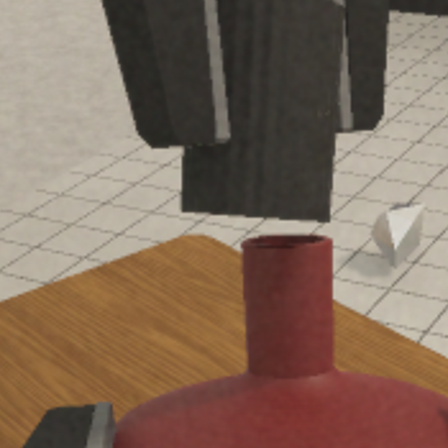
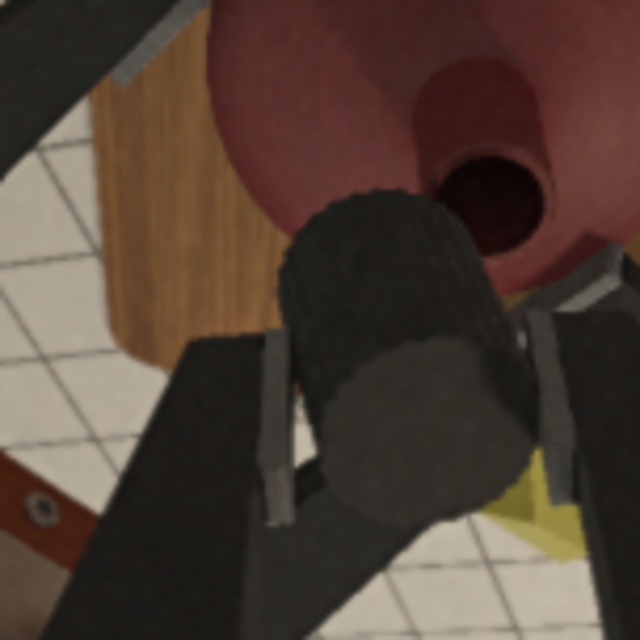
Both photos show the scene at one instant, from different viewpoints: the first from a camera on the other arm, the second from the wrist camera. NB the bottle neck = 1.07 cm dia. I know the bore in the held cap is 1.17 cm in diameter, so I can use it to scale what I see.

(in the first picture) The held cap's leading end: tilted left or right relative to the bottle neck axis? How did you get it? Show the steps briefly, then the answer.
Leading end at (255, 217)
20 mm back along its center line: (266, 12)
If it were straight, that would be at (246, 9)
The difference has a component of 20.0 px right
At about 9.89 px/mm, that's 20.0 / 9.89 = 2.0 mm
Its back end leans asin(2.0 / 20) = 6° that way, so its leading end points left
=> left
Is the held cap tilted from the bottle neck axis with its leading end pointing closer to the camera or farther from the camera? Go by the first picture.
closer
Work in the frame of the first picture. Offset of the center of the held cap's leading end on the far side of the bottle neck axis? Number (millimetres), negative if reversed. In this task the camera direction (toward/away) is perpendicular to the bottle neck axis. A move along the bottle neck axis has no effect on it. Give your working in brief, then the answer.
The first picture: leading end at (255, 217), bottle neck at (286, 239)
The second picture: leading end at (378, 281), bottle neck at (489, 207)
Let g be the gap along the axis, d the offset away from the first picture's camera, and s the offset to the right in the first picture
s ≈ -3.4 mm
In the first picture it looks 2.4 mm out along the axis: 0.99 g + 0.13 d = 2.4
In the second picture it looks -9.4 mm across the axis (right is positive): 0.8 d + 0.6 s = -9.4
Solving: g = 3.6 mm, d = -9.2 mm
=> -9.2
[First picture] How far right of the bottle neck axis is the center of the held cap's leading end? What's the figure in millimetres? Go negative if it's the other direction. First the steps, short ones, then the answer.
Leading end at (255, 217), bottle neck at (286, 239)
Gap along the axis ≈ 3.7 mm
Pushed straight on, it lands at (256, 252)
Its miss has a component of 30.1 px left
Scale that way ≈ 8.83 px/mm
Offset = 30.1 / 8.83 = 3.4 mm
=> -3.4
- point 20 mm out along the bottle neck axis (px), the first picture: (280, 51)
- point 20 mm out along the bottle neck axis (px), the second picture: (510, 352)
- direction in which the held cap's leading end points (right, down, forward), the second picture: [-0.19, -0.63, 0.75]
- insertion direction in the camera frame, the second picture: [-0.04, -0.66, 0.75]
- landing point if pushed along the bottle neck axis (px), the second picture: (376, 256)
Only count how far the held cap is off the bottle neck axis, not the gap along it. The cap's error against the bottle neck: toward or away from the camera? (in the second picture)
Away
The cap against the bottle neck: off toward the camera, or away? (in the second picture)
away
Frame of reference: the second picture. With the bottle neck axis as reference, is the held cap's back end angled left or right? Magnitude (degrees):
right, 9°
